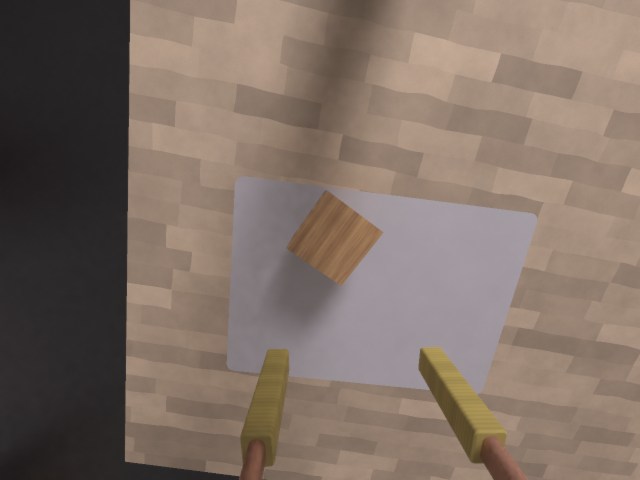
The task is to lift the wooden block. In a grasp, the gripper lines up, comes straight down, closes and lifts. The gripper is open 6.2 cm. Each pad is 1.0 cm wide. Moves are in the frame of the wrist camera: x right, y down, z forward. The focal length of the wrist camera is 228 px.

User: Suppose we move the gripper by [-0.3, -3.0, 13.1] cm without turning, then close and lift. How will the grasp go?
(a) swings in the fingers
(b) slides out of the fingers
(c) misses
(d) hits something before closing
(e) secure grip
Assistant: b
